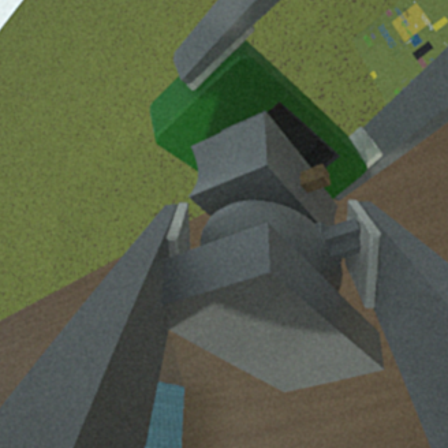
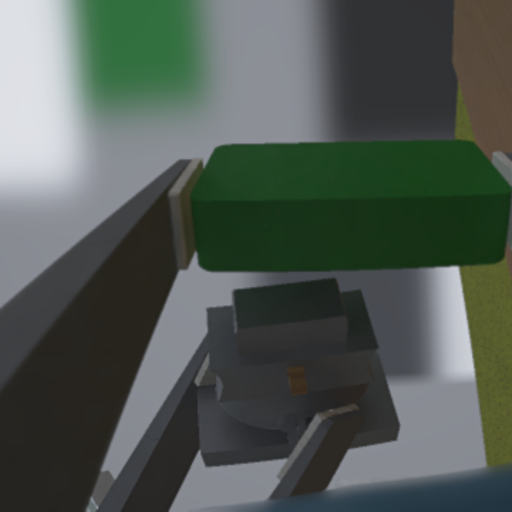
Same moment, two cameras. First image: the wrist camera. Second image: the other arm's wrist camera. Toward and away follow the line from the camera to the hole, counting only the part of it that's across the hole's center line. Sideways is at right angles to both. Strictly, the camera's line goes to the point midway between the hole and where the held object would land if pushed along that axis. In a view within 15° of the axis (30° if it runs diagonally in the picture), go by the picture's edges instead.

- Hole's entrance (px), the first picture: [289, 149]
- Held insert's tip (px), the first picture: [268, 149]
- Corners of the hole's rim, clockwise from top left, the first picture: [236, 142], [279, 104], [336, 156], [297, 188]
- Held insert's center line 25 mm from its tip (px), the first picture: [273, 229]
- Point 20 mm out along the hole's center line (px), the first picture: [310, 193]
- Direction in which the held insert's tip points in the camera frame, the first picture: [-0.01, -0.81, 0.58]
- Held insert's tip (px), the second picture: [287, 302]
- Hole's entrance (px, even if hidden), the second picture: [362, 242]
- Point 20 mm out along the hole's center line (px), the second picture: [361, 317]
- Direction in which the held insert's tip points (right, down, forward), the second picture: [0.00, -0.82, -0.57]
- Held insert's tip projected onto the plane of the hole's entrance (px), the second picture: [284, 245]
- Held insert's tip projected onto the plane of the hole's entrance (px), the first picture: [253, 117]

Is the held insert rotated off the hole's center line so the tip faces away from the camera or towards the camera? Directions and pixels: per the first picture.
Towards

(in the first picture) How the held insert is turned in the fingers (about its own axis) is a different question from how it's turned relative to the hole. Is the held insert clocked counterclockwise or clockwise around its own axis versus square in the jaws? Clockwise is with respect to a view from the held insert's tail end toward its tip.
Counterclockwise

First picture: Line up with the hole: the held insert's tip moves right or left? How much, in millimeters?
5.1 mm right

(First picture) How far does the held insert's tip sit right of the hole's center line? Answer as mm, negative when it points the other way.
-5.1

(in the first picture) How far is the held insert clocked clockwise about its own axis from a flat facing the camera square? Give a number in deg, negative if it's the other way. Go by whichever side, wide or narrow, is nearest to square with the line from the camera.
-27

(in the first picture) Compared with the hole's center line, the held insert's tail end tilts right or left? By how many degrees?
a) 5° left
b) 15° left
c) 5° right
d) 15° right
b

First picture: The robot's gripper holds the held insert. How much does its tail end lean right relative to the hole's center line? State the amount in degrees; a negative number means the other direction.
-15

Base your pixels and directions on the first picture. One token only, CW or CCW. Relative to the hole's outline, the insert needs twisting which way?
CCW

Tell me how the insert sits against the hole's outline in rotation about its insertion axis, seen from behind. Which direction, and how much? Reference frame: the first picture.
Clockwise, 9 degrees

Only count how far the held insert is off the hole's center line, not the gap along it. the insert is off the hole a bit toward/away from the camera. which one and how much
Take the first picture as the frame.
toward, 16.2 mm

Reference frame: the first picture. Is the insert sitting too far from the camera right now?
No

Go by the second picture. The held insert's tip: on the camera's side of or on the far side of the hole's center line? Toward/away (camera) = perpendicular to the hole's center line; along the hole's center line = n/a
Camera's side
